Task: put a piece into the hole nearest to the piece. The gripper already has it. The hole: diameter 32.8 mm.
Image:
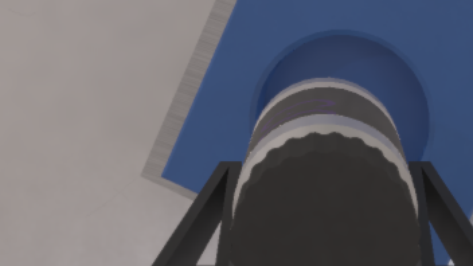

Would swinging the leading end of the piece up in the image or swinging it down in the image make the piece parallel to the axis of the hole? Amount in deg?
Down, 3 degrees

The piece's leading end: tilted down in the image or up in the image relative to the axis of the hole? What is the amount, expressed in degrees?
Up, 3 degrees

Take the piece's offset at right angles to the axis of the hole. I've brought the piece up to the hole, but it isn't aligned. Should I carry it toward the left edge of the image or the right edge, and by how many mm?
The right edge, 1.4 mm

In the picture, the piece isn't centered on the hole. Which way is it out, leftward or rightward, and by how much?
Leftward, 1.4 mm

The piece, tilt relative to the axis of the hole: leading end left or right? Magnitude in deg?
Left, 6 degrees

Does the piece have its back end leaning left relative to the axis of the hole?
No

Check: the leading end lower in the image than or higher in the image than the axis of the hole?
Lower
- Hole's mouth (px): (341, 123)
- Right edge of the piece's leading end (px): (386, 147)
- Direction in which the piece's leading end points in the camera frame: [0.00, -0.16, 0.99]
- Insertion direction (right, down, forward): [0.10, -0.11, 0.99]

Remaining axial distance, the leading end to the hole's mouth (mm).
Hard to tell from nearly end-on: roughly 12 to 35 mm. A look from the side would settle it.
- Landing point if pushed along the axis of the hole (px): (333, 134)
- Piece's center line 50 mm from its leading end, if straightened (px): (287, 206)
